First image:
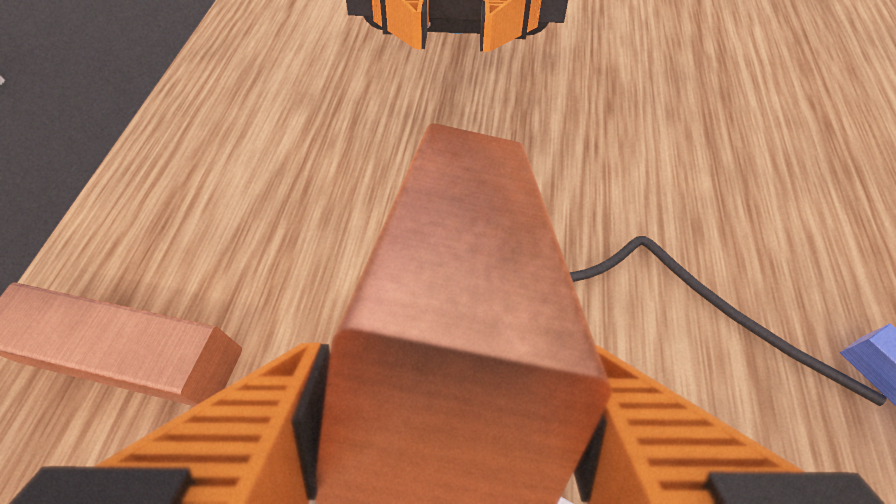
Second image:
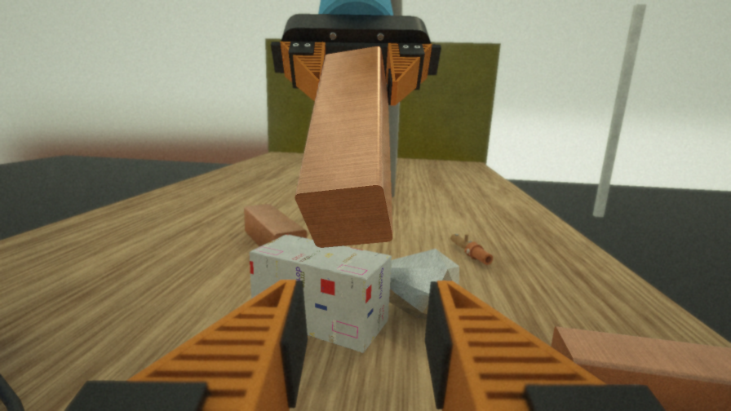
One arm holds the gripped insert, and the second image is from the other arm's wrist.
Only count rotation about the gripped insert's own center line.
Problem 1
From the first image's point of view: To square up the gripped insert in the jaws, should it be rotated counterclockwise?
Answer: Yes
